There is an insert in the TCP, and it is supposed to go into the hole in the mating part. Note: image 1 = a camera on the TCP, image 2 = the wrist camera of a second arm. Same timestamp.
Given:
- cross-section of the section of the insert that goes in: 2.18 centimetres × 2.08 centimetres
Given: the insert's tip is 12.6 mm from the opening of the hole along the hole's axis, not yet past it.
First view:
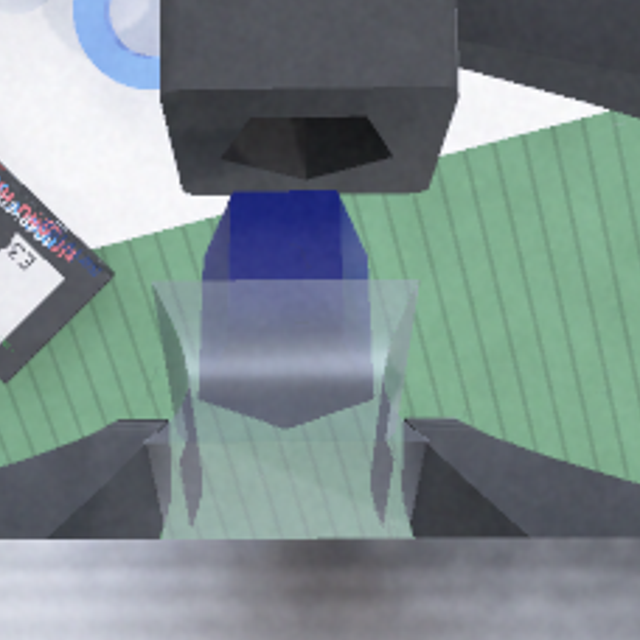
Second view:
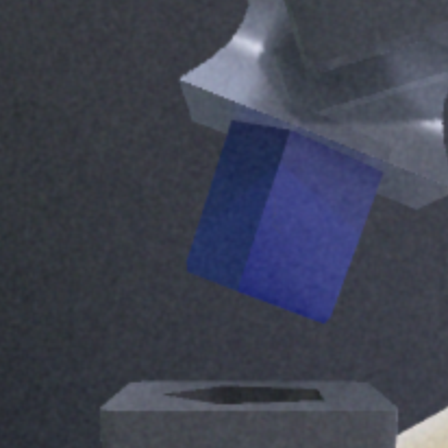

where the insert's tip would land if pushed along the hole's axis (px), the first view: [284, 142]
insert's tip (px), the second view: [261, 299]
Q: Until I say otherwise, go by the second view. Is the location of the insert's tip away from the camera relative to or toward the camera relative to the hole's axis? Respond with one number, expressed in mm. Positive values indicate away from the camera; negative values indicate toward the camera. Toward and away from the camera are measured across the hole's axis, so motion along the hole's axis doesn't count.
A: +3.0
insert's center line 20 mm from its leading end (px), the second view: [312, 151]
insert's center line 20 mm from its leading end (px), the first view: [285, 364]
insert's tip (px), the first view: [285, 234]
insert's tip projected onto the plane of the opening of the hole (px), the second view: [261, 392]
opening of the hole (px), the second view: [249, 394]
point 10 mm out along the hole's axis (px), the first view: [308, 219]
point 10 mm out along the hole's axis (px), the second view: [249, 320]
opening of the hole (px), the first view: [307, 147]
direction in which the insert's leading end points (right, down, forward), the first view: [0.01, -0.88, 0.48]
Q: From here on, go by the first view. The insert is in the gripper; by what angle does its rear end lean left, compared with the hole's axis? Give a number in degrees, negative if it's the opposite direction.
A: 0
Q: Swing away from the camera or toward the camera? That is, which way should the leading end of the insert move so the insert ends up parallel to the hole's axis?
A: toward
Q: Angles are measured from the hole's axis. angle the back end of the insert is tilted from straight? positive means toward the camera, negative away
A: +20°
